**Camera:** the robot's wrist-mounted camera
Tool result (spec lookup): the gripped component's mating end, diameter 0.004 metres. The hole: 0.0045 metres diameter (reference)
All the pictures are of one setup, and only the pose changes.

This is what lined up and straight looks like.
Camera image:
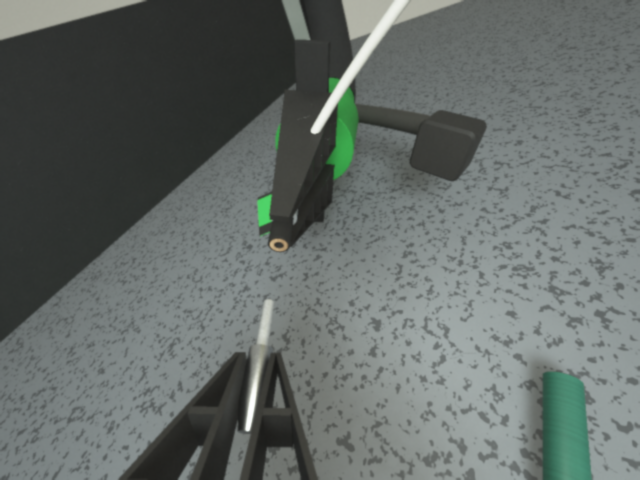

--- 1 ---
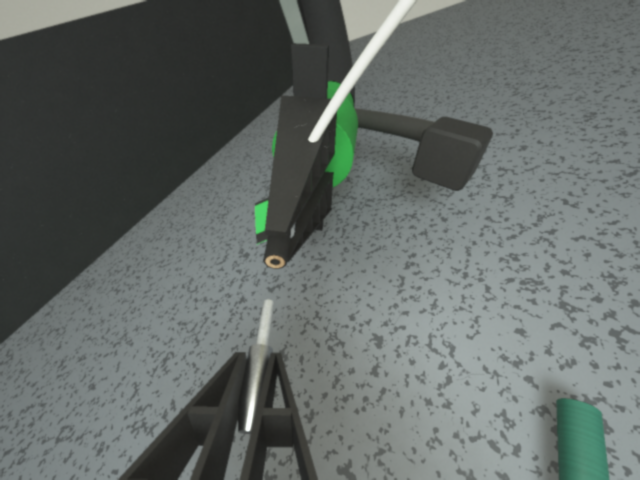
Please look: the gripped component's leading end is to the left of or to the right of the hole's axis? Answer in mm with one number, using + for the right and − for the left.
0.2
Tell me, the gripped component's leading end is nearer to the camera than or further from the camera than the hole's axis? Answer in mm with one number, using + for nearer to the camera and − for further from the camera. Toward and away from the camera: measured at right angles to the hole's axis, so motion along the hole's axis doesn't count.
0.1
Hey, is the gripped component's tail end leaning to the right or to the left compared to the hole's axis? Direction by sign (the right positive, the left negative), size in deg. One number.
0
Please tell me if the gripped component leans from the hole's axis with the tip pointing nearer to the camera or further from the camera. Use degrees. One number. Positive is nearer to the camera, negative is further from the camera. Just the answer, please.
0
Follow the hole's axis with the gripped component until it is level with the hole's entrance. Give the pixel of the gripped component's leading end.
(275, 261)
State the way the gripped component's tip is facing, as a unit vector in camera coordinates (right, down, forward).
[0.01, -0.71, 0.71]

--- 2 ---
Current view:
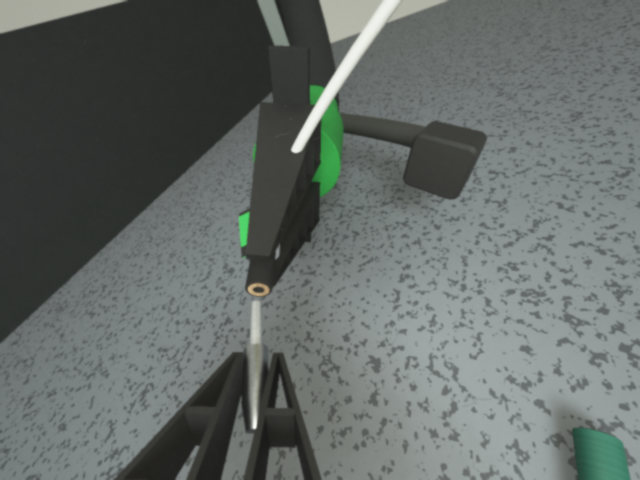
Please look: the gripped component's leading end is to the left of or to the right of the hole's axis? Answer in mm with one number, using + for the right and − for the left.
-0.2
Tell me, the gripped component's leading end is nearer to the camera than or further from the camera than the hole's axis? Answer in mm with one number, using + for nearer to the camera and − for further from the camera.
-2.5
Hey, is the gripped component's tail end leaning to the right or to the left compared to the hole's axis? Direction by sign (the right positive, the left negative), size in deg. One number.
6
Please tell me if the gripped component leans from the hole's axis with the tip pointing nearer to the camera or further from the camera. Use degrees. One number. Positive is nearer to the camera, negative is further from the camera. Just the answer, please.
-2
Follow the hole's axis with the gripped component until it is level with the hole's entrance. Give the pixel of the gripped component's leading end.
(257, 293)
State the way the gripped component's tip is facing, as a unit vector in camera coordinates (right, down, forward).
[-0.16, -0.68, 0.71]

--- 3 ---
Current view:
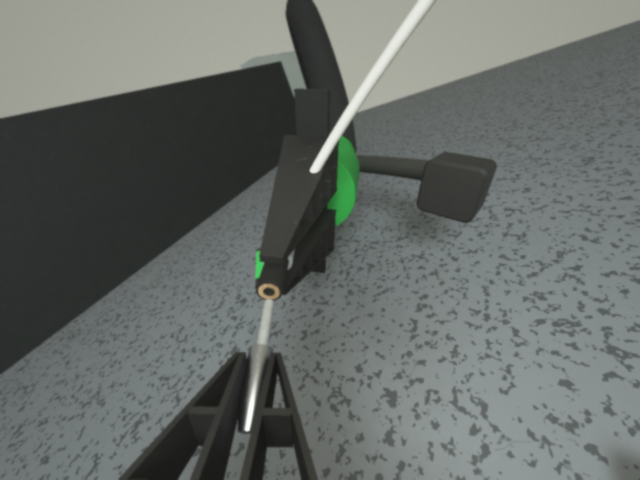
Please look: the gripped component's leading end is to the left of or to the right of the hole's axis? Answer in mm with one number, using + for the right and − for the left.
1.0
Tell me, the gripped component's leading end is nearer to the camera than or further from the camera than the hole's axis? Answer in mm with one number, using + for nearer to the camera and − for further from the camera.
-2.6
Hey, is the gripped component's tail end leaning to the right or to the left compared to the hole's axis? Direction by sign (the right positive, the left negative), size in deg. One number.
4
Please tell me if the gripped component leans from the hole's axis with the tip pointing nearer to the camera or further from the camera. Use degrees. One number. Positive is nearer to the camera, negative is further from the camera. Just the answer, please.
12
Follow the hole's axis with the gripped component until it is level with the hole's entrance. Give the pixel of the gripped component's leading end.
(270, 297)
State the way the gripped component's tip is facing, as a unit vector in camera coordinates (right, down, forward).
[0.01, -0.71, 0.71]

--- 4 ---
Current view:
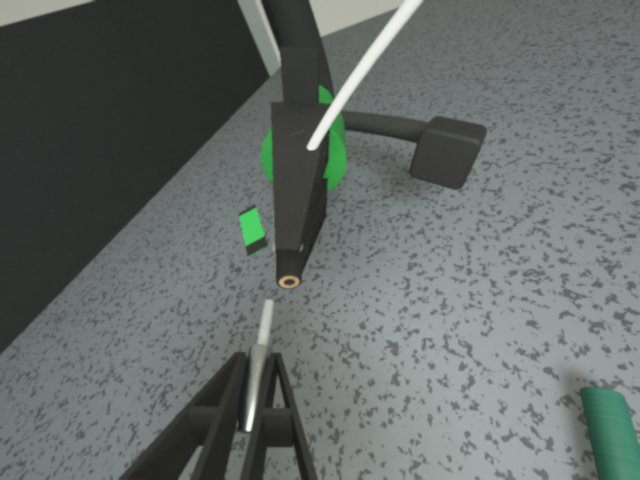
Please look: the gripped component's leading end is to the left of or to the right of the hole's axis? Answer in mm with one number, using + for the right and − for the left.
-7.7
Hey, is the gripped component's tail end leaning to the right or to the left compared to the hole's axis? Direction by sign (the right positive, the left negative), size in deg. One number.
-8
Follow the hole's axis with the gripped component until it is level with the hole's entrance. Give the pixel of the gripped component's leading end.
(269, 283)
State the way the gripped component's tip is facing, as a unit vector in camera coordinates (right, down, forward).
[0.01, -0.71, 0.71]
